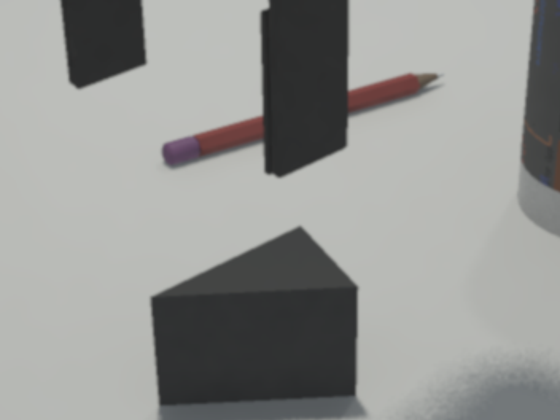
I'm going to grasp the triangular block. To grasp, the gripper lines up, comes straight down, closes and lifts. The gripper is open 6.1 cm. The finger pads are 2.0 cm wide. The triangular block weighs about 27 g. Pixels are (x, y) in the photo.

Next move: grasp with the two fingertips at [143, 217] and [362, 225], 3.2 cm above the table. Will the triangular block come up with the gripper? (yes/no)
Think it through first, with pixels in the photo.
Way in: clear.
The fingers overlap it by 0.2 cm from their tips.
They meet a corner or a slope.
That's too steep for friction to hold.
Answer: no
